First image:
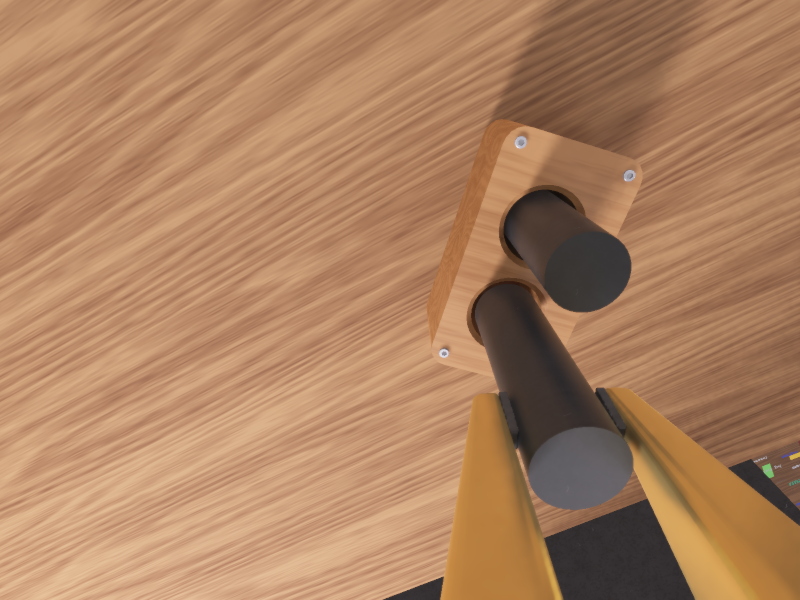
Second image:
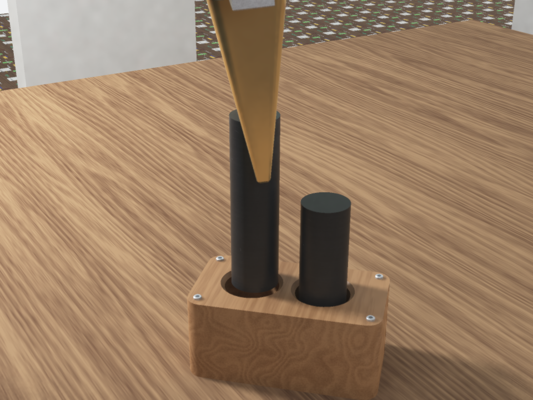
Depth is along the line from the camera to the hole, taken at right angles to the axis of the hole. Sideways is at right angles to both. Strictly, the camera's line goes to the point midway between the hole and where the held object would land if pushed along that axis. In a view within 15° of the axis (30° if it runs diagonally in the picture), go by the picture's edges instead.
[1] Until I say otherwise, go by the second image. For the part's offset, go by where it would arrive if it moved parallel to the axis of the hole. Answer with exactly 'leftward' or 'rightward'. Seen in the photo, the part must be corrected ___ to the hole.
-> leftward

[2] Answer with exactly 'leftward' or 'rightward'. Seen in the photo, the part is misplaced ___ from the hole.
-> rightward

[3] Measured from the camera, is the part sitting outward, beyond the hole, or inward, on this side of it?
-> Outward

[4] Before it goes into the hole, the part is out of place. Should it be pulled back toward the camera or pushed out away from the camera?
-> Pulled back
